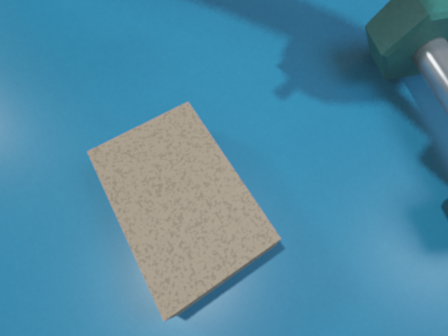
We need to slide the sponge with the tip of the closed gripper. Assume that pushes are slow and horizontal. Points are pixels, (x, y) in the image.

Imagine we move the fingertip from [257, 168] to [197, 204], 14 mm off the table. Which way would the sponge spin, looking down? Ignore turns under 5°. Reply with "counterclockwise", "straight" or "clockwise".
clockwise
